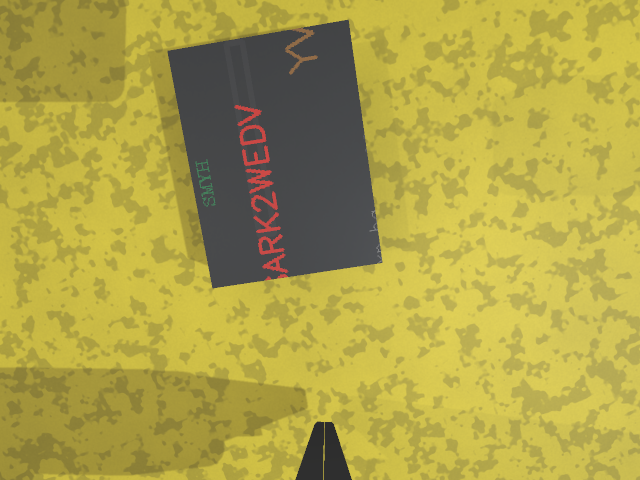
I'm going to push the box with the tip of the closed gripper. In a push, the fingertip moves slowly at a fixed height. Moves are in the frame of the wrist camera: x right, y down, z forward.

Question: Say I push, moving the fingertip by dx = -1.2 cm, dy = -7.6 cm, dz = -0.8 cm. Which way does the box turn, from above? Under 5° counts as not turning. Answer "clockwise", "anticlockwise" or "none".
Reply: none

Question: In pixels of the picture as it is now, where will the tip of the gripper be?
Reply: (285, 194)

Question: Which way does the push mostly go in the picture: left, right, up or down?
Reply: up

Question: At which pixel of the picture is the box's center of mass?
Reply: (281, 163)

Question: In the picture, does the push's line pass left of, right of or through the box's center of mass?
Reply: Through it

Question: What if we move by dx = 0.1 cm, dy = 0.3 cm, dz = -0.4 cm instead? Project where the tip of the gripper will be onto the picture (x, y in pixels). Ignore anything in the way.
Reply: (329, 445)

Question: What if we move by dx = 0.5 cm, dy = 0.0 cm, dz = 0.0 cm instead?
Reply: (339, 428)

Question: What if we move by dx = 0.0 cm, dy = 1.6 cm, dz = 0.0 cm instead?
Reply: (324, 477)

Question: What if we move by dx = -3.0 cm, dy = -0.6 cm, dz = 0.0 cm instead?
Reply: (232, 410)

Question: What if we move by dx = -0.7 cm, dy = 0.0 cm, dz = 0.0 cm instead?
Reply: (301, 428)
